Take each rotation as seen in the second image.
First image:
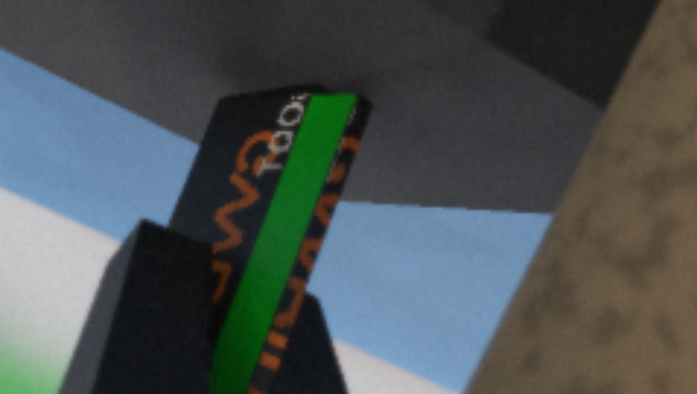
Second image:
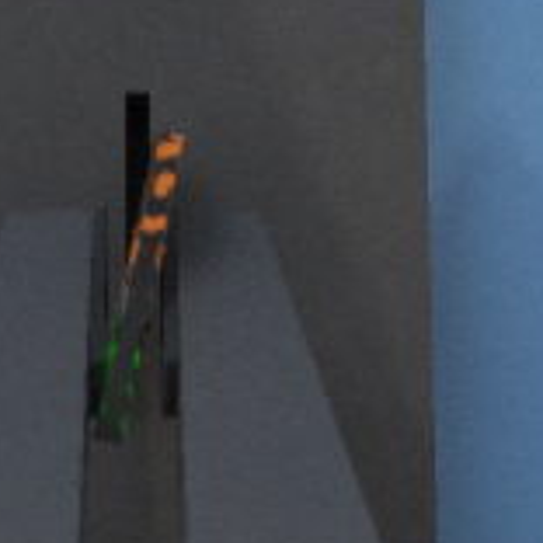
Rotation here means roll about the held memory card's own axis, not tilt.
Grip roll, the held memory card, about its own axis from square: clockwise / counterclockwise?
Clockwise
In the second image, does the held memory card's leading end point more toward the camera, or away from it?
Away
